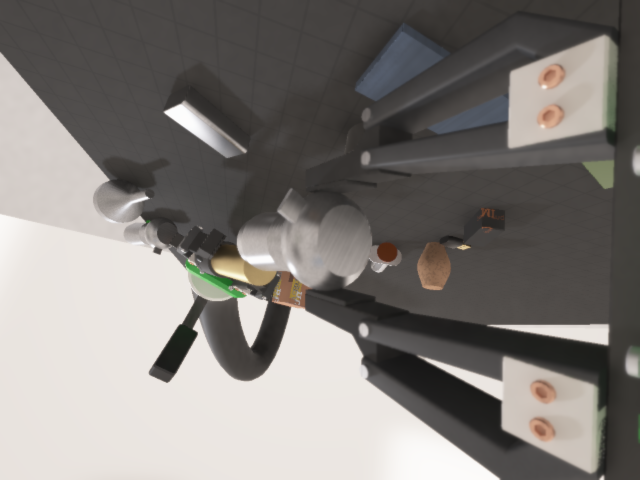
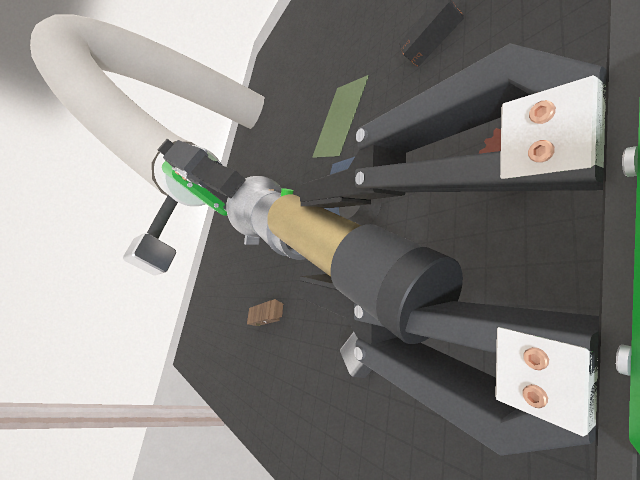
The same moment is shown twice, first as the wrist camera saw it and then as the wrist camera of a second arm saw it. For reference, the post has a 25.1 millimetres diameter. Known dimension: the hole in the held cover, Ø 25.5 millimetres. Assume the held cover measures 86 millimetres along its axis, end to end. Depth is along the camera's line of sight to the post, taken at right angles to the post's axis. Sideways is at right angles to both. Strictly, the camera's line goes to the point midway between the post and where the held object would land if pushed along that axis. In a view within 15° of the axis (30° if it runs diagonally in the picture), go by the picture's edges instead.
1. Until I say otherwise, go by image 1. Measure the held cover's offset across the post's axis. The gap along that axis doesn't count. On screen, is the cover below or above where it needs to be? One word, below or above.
above
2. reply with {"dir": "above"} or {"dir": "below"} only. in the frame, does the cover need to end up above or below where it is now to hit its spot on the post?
{"dir": "below"}
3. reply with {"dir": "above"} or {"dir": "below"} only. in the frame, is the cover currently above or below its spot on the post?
{"dir": "above"}
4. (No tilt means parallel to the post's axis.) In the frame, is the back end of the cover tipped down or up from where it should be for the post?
up
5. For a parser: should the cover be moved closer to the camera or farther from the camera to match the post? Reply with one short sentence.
It should be moved farther from the camera.
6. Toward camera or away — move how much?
4.0 mm away from the camera.
